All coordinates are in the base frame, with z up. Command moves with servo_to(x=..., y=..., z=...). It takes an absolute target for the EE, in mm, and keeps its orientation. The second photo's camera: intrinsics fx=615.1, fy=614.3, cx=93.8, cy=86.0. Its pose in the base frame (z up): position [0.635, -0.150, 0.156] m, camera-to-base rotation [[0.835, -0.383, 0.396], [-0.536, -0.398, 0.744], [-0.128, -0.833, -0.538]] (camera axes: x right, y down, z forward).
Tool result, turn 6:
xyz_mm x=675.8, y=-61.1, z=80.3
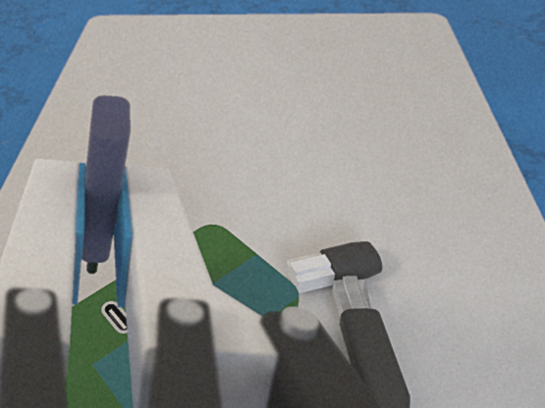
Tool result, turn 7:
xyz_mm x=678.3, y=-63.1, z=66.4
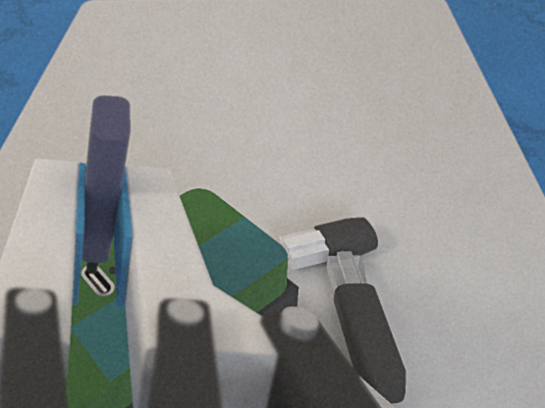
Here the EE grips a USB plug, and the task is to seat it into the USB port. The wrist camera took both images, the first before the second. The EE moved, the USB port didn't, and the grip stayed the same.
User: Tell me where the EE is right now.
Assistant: x=678.3, y=-63.1, z=66.4
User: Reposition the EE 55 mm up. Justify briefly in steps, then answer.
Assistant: Now at x=678.3, y=-63.1, z=66.4
Move by x=0.0, y=0.0, z=55.0
x: 678.3 + 0.0 = 678.3
y: -63.1 + 0.0 = -63.1
z: 66.4 + 55.0 = 121.4
So: servo_to(x=678.3, y=-63.1, z=121.4)
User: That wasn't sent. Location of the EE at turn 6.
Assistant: x=675.8, y=-61.1, z=80.3
